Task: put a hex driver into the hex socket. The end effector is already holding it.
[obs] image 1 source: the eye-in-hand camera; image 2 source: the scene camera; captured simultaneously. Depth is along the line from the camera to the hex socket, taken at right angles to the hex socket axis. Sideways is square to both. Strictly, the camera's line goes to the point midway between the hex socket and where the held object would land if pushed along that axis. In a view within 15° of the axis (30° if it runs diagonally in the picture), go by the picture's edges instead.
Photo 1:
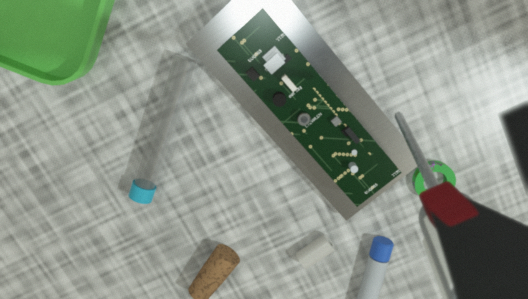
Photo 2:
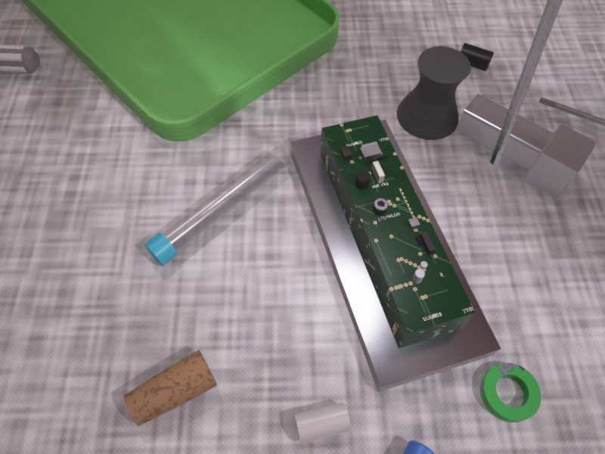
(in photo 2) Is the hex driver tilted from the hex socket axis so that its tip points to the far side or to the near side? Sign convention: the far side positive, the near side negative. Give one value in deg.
+6
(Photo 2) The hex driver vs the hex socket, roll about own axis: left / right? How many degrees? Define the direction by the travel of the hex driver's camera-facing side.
Unclear from this view: probably between 39 degrees left and 4 degrees left. I'd look again from closer, or from another side.
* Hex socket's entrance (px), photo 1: (304, 119)
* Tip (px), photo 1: (398, 115)
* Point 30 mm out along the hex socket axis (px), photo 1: (309, 134)
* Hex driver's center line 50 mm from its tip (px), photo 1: (421, 161)
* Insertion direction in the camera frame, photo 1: [0.00, -0.30, 0.96]
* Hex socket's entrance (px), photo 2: (381, 203)
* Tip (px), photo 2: (494, 162)
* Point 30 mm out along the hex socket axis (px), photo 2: (391, 166)
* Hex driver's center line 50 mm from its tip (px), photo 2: (527, 73)
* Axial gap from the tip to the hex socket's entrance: 40 mm
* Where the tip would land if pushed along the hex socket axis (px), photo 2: (465, 213)
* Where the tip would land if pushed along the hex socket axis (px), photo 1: (377, 97)
